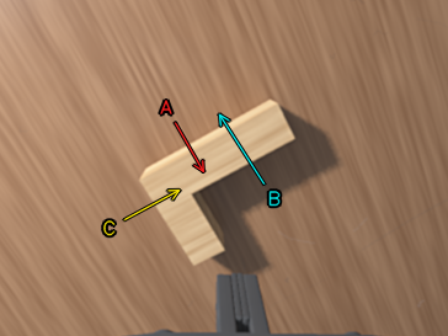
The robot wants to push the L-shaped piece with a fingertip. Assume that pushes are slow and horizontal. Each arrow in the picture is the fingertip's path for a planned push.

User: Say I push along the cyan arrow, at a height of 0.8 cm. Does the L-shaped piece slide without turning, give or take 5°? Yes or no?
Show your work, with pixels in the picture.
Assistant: The push goes from [264, 184] to [219, 114].
In the picture, it goes mostly up.
The center of mass is at [208, 177].
The push's line passes right of the center of mass.
Pushing up, right of the center of mass, turns it counterclockwise.
Answer: No
